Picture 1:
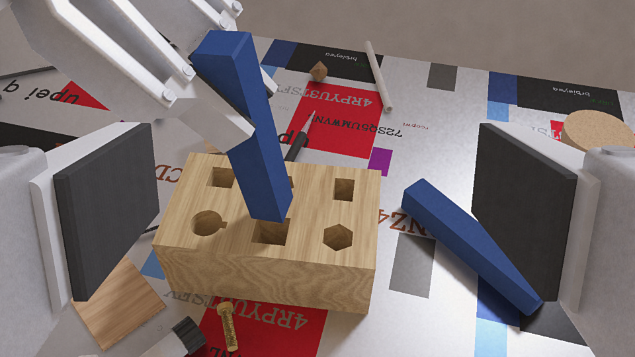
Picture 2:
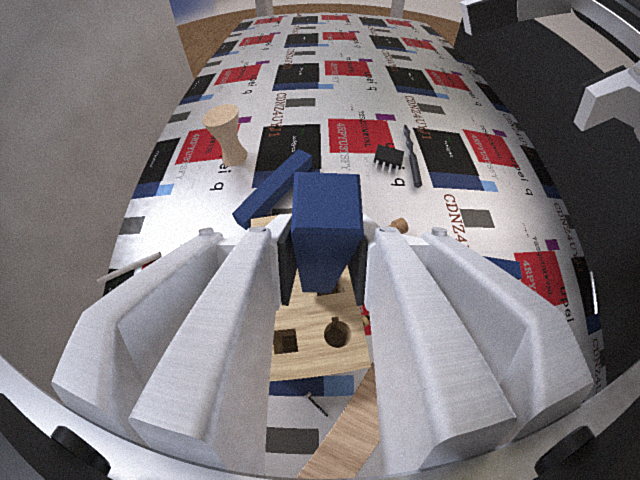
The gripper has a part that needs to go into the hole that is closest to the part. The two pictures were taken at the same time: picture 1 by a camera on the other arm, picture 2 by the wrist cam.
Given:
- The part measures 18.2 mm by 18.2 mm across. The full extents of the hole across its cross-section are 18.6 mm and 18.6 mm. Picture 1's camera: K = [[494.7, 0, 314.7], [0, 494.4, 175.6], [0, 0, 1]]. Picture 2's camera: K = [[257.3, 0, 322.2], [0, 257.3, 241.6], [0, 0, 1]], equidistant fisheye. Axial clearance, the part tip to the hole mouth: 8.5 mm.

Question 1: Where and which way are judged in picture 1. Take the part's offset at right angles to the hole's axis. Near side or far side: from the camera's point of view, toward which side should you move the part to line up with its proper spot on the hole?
Near side
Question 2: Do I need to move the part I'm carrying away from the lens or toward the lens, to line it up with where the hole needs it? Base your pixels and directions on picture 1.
I need to move it toward the lens.
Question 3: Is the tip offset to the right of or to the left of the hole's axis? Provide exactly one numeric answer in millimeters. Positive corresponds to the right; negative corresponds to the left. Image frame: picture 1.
2.2
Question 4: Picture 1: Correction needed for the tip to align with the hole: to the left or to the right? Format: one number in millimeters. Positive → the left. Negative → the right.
2.2
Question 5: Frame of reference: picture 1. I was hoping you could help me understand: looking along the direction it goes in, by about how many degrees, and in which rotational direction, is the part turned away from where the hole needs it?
8.5° clockwise
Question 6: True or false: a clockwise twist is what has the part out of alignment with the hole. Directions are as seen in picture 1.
True
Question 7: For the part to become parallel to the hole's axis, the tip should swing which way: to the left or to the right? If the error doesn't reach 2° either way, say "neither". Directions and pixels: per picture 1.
Left
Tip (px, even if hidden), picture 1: (272, 208)
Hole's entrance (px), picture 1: (271, 230)
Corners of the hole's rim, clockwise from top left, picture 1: (258, 214), (290, 218), (285, 246), (250, 242)
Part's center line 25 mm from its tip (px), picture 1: (263, 178)
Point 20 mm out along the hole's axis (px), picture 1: (268, 207)
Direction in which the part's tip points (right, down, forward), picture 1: [0.13, 0.65, 0.75]
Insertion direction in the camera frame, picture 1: [0.00, 0.67, 0.74]
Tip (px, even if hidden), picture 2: (316, 279)
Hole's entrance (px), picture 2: (328, 281)
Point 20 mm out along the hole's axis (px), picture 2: (329, 271)
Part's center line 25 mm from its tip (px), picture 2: (317, 270)
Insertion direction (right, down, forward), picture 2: [0.00, 0.44, 0.90]
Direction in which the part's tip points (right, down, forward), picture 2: [-0.05, 0.33, 0.94]
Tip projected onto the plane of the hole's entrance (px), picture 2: (317, 282)
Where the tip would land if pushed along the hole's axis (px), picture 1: (273, 218)
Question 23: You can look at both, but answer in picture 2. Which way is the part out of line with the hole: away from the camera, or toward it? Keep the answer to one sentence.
It is out of line toward the camera.
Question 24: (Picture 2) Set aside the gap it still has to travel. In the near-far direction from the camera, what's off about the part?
It's too near the camera.
